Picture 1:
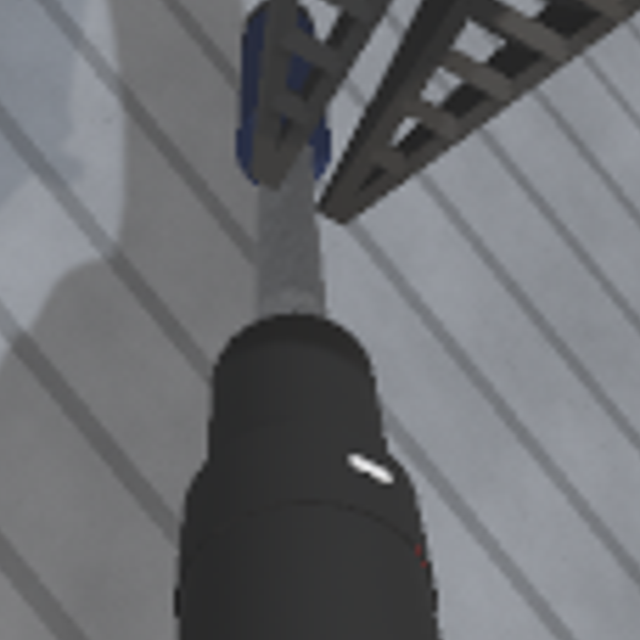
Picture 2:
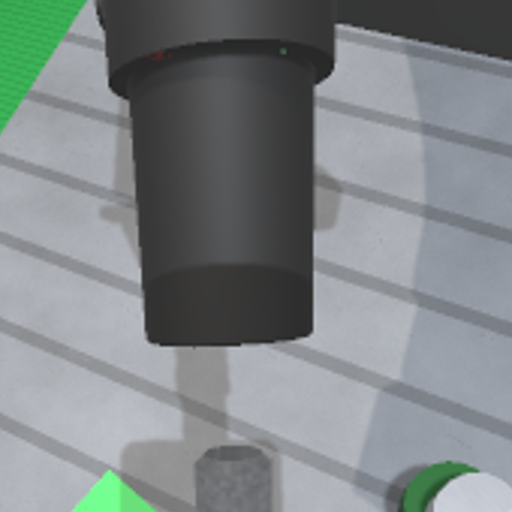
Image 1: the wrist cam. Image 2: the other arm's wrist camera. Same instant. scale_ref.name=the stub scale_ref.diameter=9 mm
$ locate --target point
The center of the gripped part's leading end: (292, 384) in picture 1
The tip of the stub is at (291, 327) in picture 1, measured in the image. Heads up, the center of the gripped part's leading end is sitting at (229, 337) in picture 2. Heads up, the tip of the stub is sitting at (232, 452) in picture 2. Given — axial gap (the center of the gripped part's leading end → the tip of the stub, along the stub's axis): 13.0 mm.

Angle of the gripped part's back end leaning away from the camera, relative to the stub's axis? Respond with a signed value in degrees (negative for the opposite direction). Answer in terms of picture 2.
0
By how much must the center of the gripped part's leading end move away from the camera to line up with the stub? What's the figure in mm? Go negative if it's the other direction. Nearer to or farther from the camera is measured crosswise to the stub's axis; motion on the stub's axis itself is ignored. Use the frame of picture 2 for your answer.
0
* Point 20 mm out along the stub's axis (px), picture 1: (295, 415)
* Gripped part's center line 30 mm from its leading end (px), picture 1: (302, 557)
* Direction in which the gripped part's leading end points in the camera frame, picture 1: [0.00, -0.46, 0.89]
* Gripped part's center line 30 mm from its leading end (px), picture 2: (218, 20)
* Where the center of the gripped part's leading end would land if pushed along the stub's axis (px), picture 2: (232, 451)
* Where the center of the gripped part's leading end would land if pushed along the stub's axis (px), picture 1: (290, 329)
